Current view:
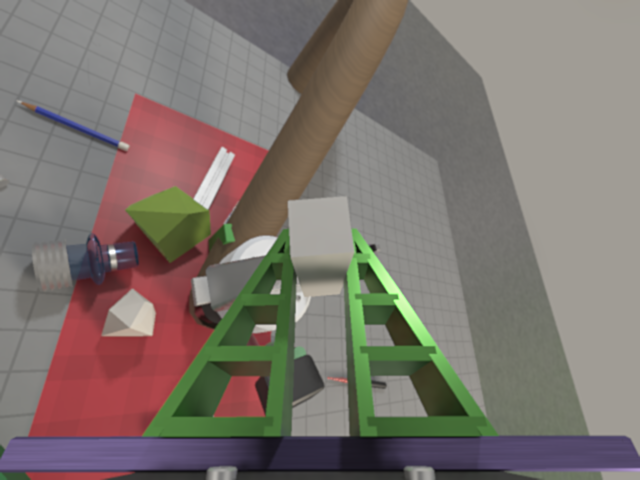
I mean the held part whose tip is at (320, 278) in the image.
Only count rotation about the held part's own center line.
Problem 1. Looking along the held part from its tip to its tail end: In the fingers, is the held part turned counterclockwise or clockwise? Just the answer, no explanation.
Clockwise
